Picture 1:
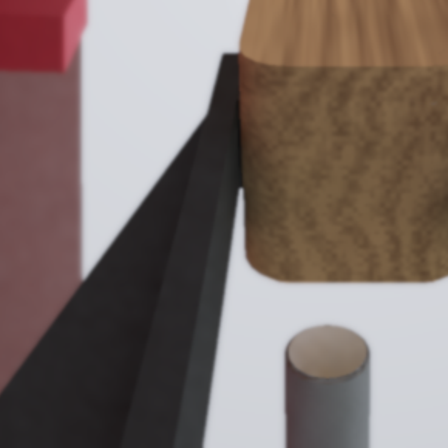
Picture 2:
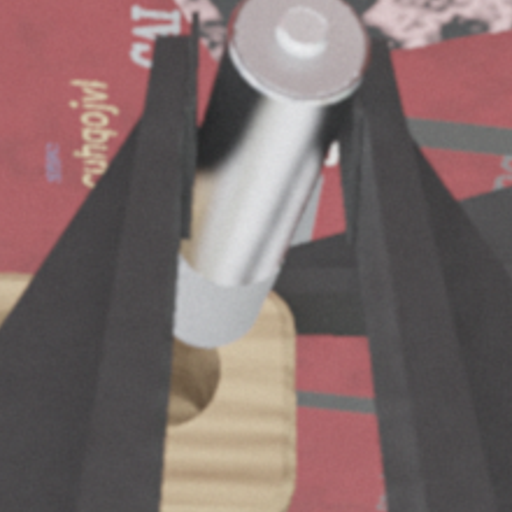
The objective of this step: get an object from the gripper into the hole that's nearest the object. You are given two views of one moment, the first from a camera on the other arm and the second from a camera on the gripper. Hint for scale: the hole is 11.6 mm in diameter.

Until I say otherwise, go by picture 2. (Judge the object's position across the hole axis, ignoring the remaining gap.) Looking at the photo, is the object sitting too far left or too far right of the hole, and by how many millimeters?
Too far right, 3.4 mm

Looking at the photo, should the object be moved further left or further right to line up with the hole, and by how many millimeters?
Further left, 3.4 mm

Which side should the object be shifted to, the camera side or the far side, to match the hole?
The camera side, 1.1 mm.

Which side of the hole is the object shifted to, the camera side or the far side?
The far side, 1.1 mm.

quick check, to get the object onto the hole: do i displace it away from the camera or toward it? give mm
toward the camera, 1.1 mm

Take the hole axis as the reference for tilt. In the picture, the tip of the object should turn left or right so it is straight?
right

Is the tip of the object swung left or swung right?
It's swung left.

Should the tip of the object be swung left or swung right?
It should be swung right.
